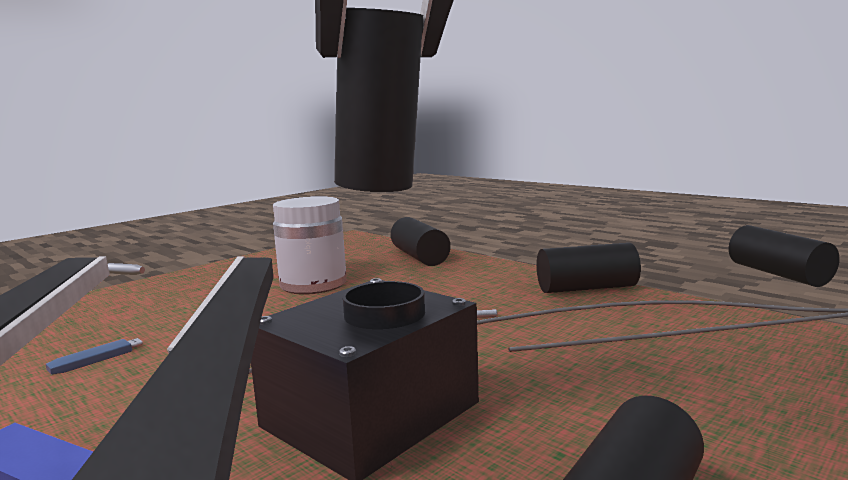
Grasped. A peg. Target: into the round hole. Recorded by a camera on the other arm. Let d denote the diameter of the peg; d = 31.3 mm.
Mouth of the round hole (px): (383, 293)
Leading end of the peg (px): (373, 183)
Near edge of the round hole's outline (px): (384, 306)
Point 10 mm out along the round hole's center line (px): (382, 270)
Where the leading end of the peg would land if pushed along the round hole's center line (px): (380, 294)

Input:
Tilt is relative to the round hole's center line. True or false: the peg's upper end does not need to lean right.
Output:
true

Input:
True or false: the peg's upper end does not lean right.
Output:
false

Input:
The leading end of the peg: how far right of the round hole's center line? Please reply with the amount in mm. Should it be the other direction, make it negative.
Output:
-1.3

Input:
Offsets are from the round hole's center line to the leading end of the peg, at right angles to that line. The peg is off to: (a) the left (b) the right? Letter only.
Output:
a

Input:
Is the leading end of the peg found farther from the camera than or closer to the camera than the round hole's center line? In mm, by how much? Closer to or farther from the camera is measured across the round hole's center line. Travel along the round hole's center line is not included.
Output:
0.8 mm closer

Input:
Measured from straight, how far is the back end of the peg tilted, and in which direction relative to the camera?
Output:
5°, toward the camera
